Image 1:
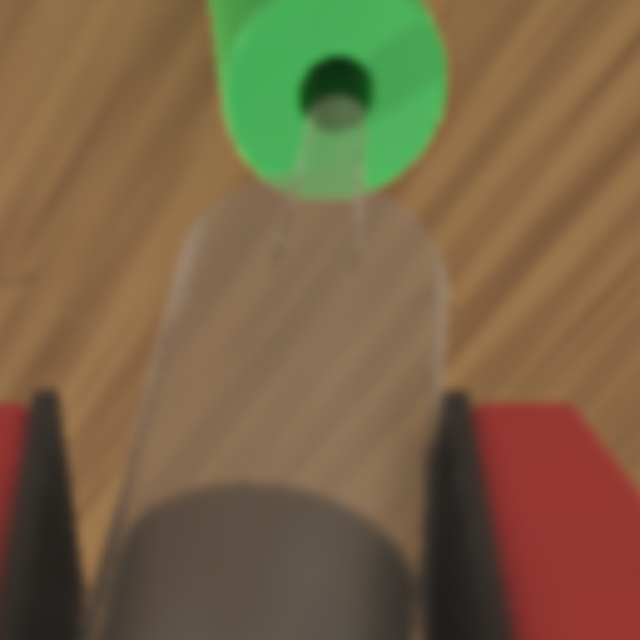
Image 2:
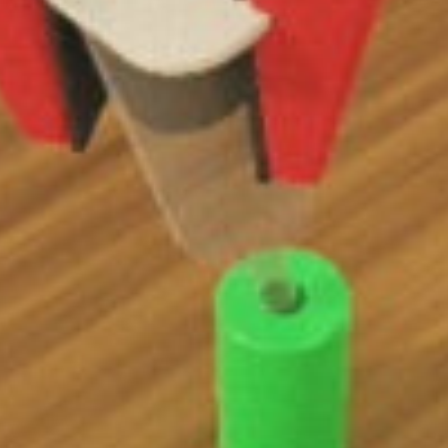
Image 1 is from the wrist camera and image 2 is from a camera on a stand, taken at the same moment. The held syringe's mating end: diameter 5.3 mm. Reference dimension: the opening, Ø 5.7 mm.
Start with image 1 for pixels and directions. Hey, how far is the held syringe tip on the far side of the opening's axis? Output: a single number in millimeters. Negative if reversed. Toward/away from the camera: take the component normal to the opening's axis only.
1.5
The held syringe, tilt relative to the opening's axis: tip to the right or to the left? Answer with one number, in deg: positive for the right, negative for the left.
13
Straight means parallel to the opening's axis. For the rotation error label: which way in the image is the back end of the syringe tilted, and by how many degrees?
Left, 13°
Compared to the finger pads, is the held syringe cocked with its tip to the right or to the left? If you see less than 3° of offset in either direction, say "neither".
Right
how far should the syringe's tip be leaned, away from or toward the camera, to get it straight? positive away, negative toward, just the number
+4°
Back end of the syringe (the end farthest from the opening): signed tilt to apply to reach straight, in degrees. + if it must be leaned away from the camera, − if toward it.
-4°
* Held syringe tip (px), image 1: [337, 123]
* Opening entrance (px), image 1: [336, 94]
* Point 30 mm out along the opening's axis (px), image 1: [398, 311]
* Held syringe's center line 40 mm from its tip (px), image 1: [273, 535]
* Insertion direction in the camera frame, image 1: [-0.07, -0.70, 0.72]
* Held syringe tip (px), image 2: [279, 299]
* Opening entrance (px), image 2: [282, 297]
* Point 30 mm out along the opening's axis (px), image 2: [283, 129]
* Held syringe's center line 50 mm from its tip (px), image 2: [174, 39]
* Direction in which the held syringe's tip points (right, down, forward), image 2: [0.18, 0.63, 0.76]
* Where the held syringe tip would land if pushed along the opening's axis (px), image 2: [279, 306]
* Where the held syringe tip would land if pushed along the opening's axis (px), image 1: [335, 115]
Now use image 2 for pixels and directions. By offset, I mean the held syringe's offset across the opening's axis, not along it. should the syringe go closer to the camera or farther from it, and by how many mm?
farther from the camera, 1.5 mm
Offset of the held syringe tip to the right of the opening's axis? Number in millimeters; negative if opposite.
-0.4
